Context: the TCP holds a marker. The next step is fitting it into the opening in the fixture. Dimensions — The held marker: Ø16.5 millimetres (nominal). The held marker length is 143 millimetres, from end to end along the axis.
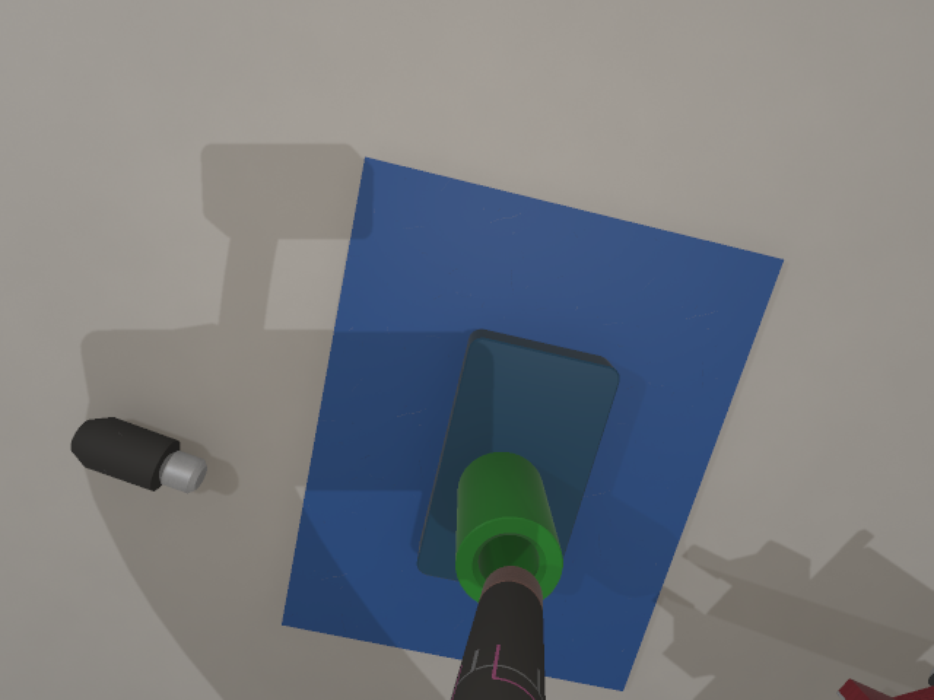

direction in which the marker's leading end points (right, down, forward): [0.12, 0.07, 0.99]
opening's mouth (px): (509, 565)

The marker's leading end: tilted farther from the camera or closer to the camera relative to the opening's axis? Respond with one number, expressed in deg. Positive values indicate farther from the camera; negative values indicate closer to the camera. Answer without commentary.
19
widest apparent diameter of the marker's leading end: 55 px
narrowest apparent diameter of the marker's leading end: 52 px
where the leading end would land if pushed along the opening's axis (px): (508, 566)
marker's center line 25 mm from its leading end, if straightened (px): (520, 666)

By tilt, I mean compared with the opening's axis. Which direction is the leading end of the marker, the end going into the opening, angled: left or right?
right

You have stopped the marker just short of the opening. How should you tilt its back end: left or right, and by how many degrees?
Right, 5°
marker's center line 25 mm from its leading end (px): (507, 632)
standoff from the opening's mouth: 13.4 mm
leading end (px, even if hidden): (512, 595)
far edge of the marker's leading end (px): (514, 622)
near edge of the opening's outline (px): (506, 538)
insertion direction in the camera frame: [0.00, -0.26, 0.97]
